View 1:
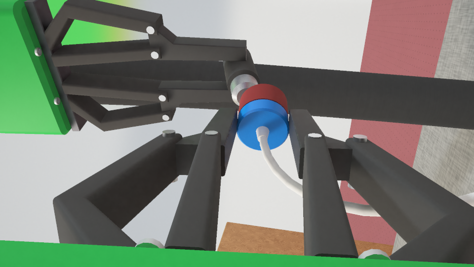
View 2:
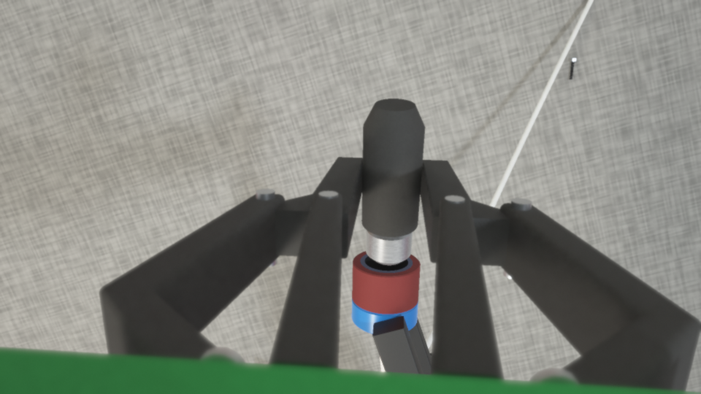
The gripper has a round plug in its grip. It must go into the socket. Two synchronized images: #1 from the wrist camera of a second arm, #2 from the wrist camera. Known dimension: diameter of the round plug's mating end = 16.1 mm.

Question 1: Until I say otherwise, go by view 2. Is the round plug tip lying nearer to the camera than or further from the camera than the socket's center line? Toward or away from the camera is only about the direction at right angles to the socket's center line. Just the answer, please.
Nearer
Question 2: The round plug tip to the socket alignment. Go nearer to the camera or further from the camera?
Further
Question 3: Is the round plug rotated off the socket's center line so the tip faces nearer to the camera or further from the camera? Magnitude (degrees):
Further, 11°
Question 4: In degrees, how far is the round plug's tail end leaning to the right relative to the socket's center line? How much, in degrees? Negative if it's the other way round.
0
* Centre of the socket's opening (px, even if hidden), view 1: (263, 104)
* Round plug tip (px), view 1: (246, 97)
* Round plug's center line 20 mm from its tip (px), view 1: (242, 79)
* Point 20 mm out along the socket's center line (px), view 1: (263, 86)
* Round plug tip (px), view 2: (388, 255)
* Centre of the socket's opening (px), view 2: (386, 261)
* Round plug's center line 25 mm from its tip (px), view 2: (391, 193)
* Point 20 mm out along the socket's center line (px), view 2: (388, 211)
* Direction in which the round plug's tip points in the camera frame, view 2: [0.00, 0.88, 0.47]
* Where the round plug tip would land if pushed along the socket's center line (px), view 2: (387, 272)
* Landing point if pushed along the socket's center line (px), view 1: (246, 103)
